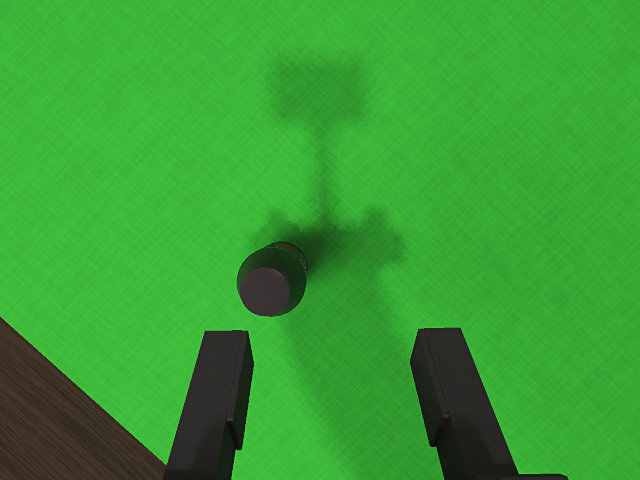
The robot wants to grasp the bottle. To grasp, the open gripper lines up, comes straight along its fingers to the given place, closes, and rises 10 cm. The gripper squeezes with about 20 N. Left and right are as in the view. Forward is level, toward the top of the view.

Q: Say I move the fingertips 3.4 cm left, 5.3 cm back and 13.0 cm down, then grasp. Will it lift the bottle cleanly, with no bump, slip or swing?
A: No

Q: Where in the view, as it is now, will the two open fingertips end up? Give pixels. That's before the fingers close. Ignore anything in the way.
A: (235, 358) and (317, 357)
